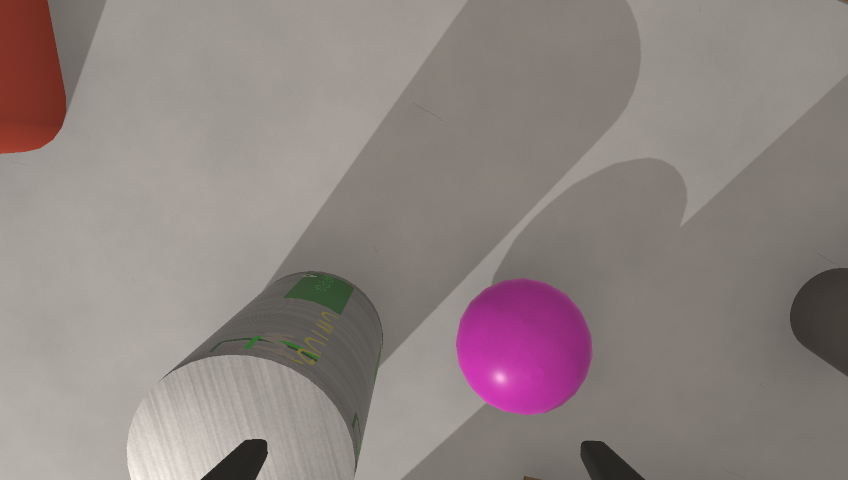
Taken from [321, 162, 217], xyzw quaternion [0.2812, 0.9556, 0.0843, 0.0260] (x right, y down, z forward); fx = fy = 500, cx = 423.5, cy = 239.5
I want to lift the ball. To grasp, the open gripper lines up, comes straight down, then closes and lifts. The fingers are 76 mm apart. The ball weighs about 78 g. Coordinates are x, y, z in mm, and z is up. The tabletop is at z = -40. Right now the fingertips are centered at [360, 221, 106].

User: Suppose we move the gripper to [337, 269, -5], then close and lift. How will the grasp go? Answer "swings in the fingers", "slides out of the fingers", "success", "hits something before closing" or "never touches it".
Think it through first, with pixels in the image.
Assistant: Open fingertips: [439, 362] and [600, 363]
Their height above the table: 35 mm
Way in: clear.
The fingers overlap it by 28 mm from their tips.
Width at the pads: 60 mm
Once gripped, the pads press on it about 15° from head-on.
Weight: about 78 g
Center of mass: [522, 344], 8 mm horizontally from the middle of where it's gripped
The pads can hold that.
Answer: success

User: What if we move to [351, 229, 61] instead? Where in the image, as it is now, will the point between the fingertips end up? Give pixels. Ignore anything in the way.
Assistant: [459, 372]

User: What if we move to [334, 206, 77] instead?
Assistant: [469, 307]

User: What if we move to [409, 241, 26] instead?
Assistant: [350, 430]

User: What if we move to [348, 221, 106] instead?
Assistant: [461, 423]

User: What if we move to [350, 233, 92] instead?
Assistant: [477, 434]

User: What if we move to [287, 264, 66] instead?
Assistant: [686, 363]

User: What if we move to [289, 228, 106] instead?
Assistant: [696, 319]

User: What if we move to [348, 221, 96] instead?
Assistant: [462, 402]
